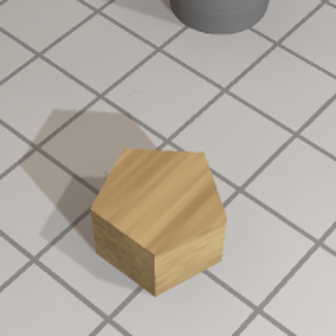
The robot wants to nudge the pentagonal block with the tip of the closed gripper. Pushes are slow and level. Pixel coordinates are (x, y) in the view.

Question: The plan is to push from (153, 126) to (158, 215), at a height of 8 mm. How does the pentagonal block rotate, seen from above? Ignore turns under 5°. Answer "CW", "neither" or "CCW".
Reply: neither
